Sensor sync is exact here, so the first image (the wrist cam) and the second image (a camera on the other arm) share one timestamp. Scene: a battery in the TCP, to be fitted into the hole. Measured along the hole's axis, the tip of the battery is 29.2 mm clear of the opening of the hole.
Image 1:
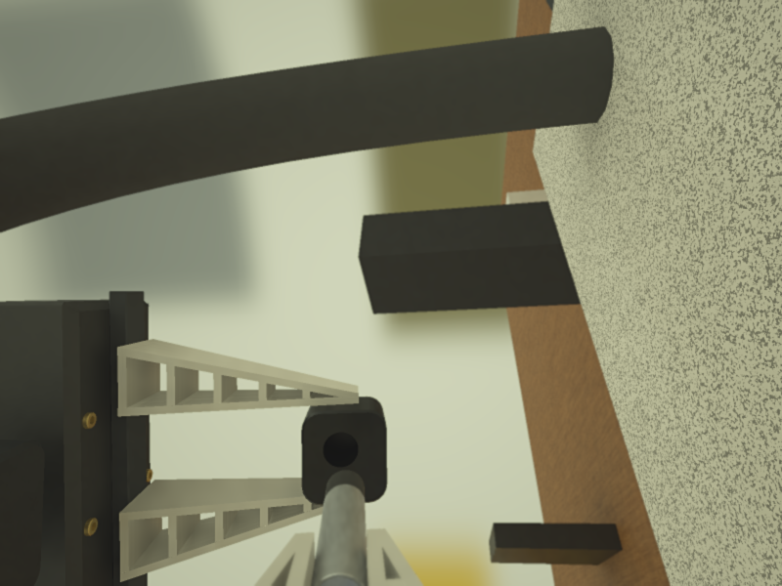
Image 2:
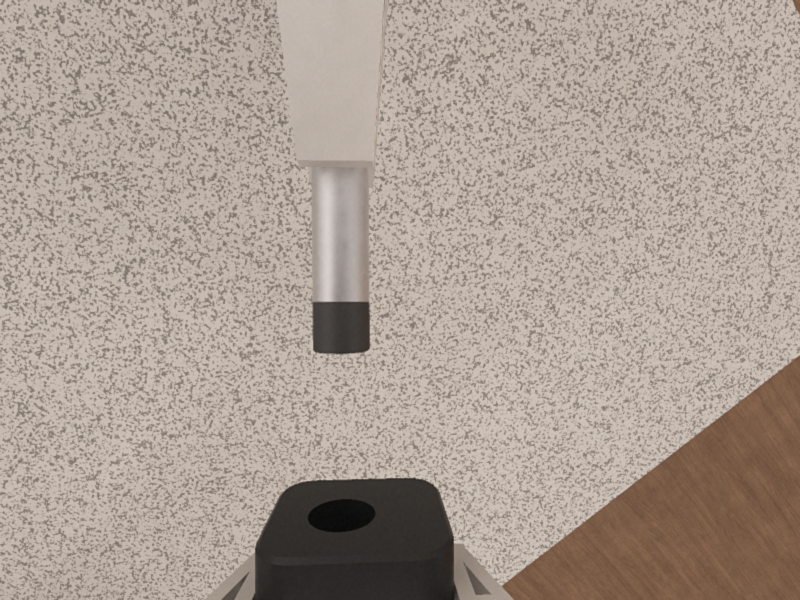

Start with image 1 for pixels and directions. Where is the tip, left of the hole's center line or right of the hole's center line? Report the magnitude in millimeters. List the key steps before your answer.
Tip at [345, 488], hole at [340, 449]
Gap along the axis ≈ 29.2 mm
Pushed straight in, it lands at [347, 449]
Its miss has a component of 6.9 px right
Scale that way ≈ 2.92 px/mm
Offset = 6.9 / 2.92 = 2.4 mm
Answer: right, 2.4 mm
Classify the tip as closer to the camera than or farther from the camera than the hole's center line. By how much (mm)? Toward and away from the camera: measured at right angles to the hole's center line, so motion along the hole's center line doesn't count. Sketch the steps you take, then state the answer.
Image 1: tip at [345, 488], hole at [340, 449]
Image 2: tip at [341, 351], hole at [341, 514]
Let g be the gap along the axis, d the offset away from image 1's camera, and s the offset to the right in image 1
s ≈ 2.4 mm
In image 1 it looks 9.9 mm out along the axis: 0.35 g + 0.94 d - 0.02 s = 9.9
In image 2 it looks 27.2 mm out along the axis: 0.9 g - 0.08 d + 0.43 s = 27.2
Solving: g = 29.1 mm, d = -0.2 mm
Answer: closer, 0.2 mm
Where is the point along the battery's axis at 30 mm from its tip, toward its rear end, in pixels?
[341, 555]
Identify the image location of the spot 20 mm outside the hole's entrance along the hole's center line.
[338, 474]
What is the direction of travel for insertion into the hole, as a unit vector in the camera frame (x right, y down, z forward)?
[-0.08, 0.00, 1.00]
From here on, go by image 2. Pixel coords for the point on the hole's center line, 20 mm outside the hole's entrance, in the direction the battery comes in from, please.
[341, 403]
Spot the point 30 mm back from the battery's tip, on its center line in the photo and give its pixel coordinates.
[340, 189]
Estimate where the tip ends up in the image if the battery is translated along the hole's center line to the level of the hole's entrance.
[342, 508]
